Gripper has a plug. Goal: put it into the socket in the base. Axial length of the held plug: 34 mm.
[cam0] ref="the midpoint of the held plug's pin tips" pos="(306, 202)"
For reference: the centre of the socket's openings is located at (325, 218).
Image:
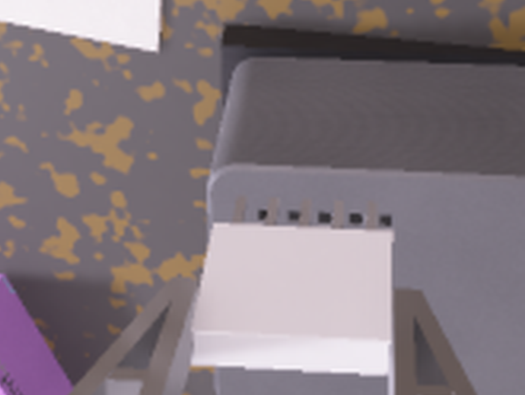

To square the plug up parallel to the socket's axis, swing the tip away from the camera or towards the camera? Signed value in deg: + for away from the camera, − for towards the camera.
0.0
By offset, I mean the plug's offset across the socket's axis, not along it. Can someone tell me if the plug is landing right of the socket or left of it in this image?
It's landing left of it.
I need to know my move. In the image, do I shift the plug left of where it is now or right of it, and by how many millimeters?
Right of it, 3.3 mm
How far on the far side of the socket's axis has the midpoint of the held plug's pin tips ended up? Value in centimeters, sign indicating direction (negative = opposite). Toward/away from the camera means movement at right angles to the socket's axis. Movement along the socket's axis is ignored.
-1.04
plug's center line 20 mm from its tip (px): (297, 284)
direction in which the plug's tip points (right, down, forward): [0.09, -0.53, 0.84]
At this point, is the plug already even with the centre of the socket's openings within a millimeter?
no
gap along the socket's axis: 1.03 cm
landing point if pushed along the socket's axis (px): (310, 165)
